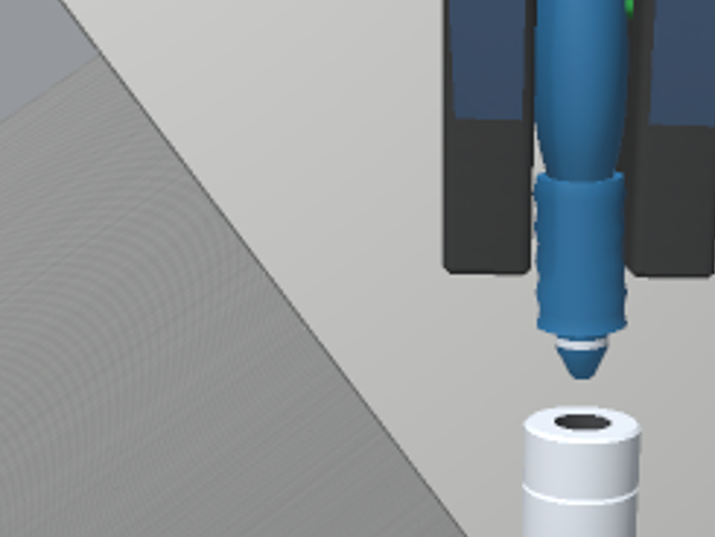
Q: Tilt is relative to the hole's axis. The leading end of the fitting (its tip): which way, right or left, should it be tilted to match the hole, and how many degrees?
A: Left, 3°
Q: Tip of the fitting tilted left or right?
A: Right
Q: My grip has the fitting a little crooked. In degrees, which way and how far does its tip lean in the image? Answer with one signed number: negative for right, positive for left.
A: -3°
